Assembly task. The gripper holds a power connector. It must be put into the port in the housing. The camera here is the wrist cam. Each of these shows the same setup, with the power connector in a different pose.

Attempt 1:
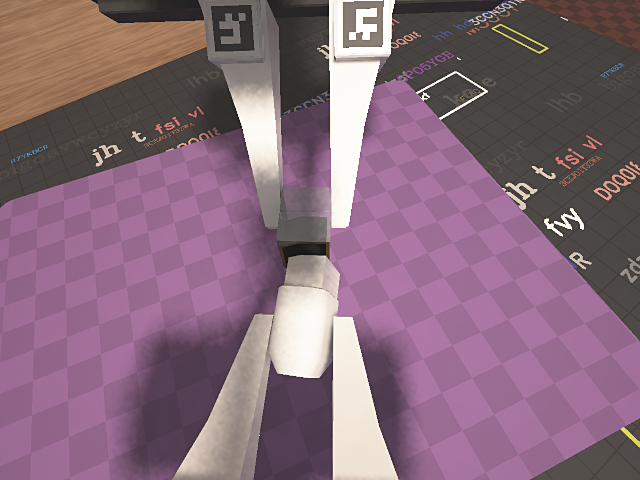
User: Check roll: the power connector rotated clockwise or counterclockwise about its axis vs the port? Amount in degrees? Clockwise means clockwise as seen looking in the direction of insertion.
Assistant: Counterclockwise, 14°
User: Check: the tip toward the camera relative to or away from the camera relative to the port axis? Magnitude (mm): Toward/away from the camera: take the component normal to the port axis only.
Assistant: Away, 0.6 mm
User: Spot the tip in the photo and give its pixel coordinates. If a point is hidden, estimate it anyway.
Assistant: (314, 264)
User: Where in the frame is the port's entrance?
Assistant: (305, 258)
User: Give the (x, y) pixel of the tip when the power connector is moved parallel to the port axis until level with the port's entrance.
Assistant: (314, 259)

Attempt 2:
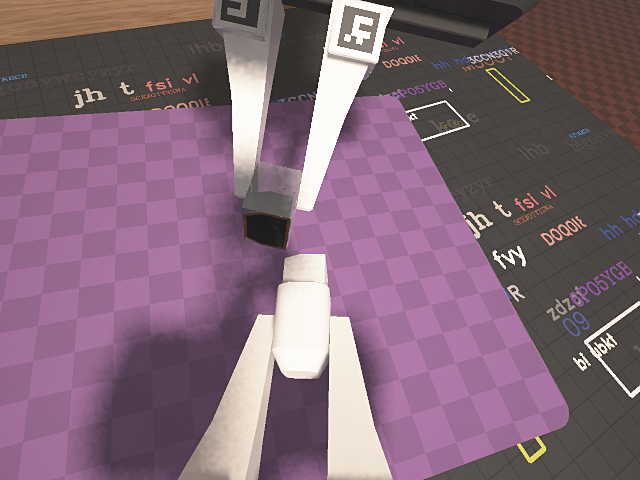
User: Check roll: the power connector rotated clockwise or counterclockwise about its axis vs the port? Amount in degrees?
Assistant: Counterclockwise, 13°
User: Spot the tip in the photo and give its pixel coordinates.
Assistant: (307, 266)
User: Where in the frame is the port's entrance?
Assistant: (266, 230)
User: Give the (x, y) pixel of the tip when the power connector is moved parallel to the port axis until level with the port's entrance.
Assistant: (312, 240)

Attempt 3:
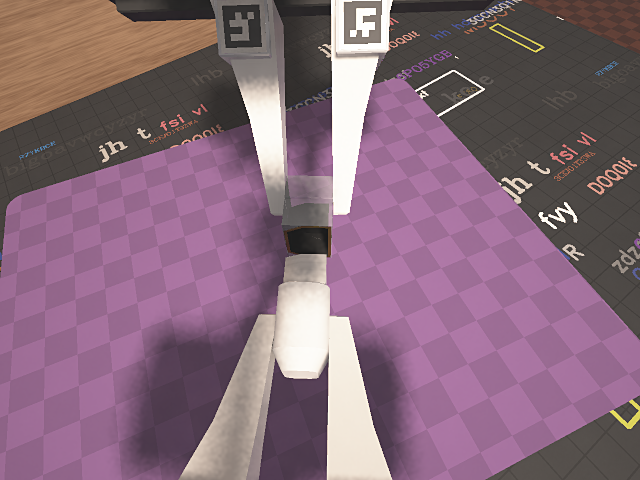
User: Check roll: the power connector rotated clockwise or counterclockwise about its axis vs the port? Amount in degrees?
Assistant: 0°
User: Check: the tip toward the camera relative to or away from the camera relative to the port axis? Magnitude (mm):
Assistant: 0.0 mm
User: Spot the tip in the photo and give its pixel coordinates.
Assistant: (307, 266)
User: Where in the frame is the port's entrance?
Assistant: (308, 242)
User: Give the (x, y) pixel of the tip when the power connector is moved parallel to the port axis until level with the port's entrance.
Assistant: (308, 242)

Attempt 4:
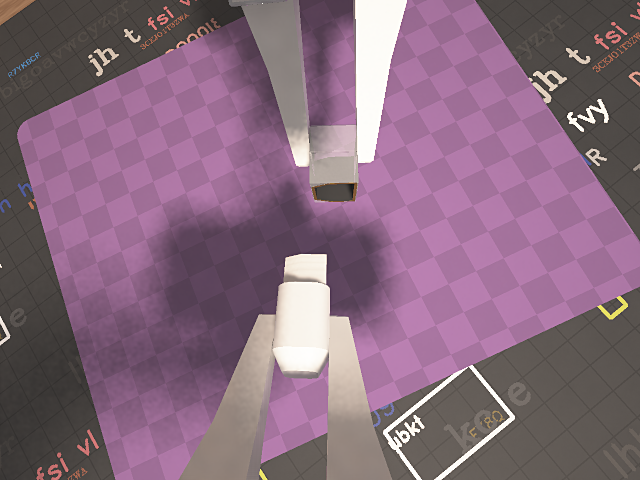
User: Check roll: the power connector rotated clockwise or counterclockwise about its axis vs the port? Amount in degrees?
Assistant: Clockwise, 2°
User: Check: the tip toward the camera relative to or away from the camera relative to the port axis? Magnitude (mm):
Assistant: Toward, 6.6 mm
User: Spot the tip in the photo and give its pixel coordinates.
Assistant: (307, 266)
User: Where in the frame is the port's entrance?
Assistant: (334, 193)
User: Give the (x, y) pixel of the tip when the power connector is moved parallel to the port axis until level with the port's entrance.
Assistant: (307, 188)
